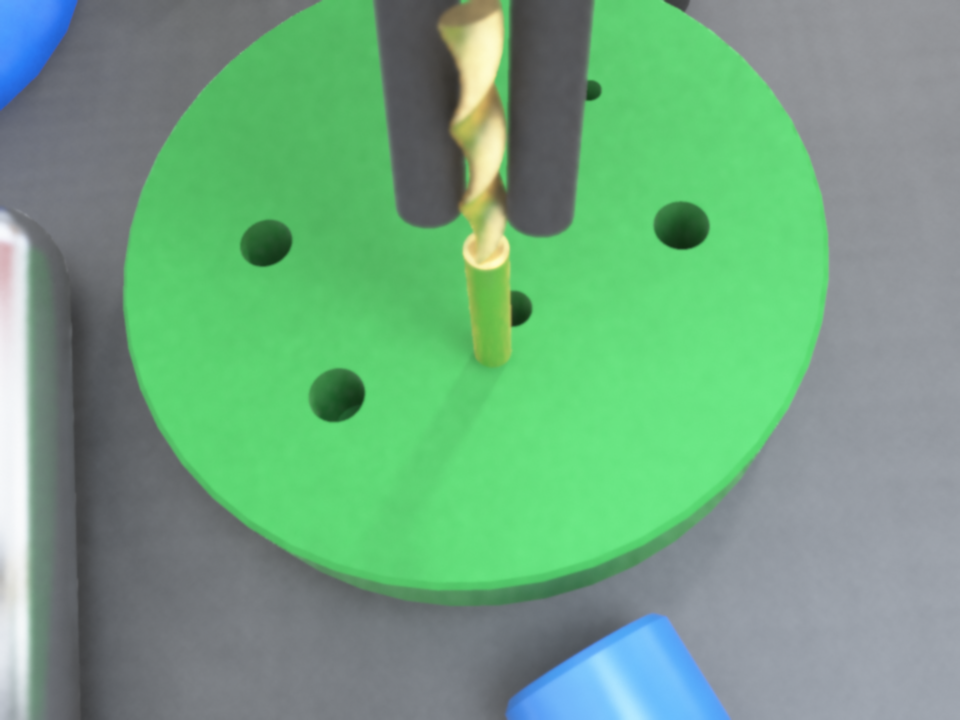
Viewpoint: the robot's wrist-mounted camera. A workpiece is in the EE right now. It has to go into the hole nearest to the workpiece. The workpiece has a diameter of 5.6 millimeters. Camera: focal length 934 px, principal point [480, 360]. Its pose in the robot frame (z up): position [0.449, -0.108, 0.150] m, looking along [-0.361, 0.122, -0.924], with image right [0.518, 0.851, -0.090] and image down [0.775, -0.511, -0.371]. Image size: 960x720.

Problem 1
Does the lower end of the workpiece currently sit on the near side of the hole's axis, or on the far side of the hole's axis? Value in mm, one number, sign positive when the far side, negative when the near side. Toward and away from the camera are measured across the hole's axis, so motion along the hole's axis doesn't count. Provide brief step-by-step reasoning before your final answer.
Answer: Lower end at [492, 352], hole at [512, 308]
Gap along the axis ≈ 0.3 mm
Pushed straight in, it lands at [493, 353]
Its miss has a component of 40.5 px to the near side
Scale that way ≈ 5.96 px/mm
Offset = 40.5 / 5.96 = 6.8 mm
Final answer: -6.8
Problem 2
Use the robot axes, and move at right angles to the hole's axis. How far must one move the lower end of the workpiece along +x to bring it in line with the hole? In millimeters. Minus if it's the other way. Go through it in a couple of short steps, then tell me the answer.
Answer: Move right ≈ 4.0 mm, along [0.39, 0.92, 0.00]
Move to the far side ≈ 6.8 mm, along [-0.92, 0.39, 0.00]
x: 4.0 × 0.39 + 6.8 × -0.92 = -4.7 mm
Final answer: -4.7
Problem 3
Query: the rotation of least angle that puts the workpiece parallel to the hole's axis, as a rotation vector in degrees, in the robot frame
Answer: [4, 0, 0]
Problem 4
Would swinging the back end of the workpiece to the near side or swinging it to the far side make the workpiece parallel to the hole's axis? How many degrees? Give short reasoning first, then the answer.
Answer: If it were straight, the workpiece would be seen about 23° from end-on
It's seen about 24° from end-on
Its back end leans 24 - 23 = 1° to the far side, so its lower end points to the near side
Final answer: 1 degree to the near side
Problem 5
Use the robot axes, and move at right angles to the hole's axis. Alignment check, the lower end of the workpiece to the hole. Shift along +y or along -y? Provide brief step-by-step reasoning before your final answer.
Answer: Move right ≈ 4.0 mm, along [0.39, 0.92, 0.00]
Move to the far side ≈ 6.8 mm, along [-0.92, 0.39, 0.00]
y: 4.0 × 0.92 + 6.8 × 0.39 = 6.3 mm
Final answer: +y
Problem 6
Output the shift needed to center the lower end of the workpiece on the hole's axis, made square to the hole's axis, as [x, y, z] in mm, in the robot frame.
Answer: [-4.7, 6.4, 0.0]
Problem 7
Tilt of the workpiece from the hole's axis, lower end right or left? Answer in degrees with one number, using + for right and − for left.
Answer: -3
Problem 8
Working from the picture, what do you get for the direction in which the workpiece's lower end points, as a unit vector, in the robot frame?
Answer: [0.00, -0.06, -1.00]
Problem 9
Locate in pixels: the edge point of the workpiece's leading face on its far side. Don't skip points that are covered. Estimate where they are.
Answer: [490, 339]
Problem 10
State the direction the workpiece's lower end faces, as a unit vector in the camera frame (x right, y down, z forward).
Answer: [0.04, 0.40, 0.91]
